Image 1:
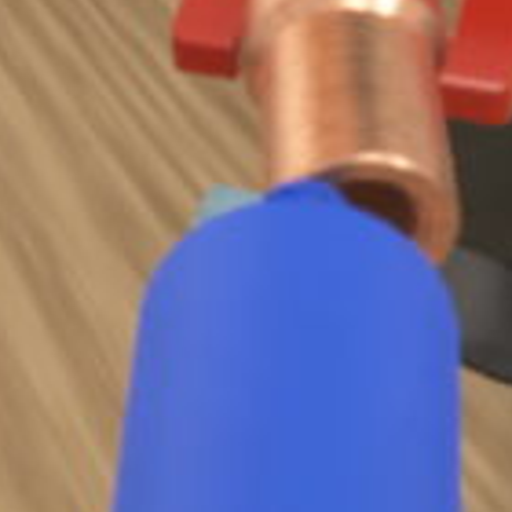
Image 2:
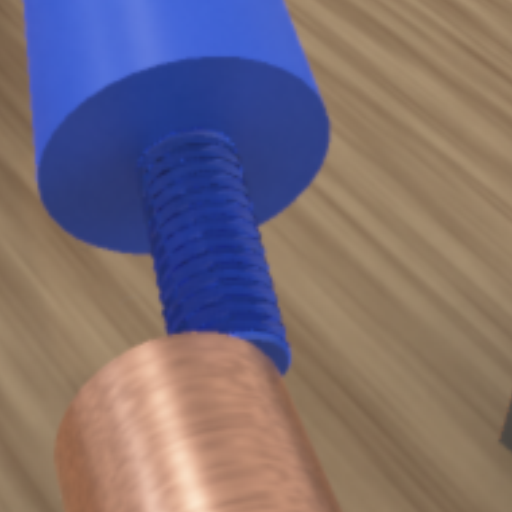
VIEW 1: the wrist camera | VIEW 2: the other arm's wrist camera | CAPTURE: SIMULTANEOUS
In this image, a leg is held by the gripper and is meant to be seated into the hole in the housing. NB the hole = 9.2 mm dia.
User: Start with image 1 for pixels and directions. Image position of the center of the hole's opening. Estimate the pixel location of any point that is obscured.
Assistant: [362, 229]

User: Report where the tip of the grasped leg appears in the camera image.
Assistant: [304, 222]

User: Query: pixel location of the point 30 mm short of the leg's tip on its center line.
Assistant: [290, 449]

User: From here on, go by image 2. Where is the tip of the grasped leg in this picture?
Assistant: [235, 372]

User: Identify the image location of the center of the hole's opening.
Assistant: [172, 428]

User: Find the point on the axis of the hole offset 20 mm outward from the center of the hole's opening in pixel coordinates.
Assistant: [108, 237]

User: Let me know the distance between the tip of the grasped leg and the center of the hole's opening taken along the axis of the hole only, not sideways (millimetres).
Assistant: 1.2 mm

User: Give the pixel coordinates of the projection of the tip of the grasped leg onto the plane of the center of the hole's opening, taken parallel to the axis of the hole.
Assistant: [240, 385]

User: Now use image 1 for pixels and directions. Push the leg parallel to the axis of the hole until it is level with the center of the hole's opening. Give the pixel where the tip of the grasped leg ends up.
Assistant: [303, 212]

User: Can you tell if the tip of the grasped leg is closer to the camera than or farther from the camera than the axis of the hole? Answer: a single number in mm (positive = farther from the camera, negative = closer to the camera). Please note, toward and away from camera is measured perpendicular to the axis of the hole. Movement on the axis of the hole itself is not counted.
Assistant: -2.4

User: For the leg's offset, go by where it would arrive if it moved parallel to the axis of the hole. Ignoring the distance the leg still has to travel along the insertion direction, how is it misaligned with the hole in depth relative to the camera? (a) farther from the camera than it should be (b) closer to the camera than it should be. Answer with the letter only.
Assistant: b

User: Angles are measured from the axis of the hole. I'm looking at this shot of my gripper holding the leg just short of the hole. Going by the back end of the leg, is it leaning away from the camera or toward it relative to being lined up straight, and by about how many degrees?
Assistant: Toward the camera, 16.9°

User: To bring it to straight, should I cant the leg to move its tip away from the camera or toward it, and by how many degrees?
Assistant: Tip toward the camera, 16.9°
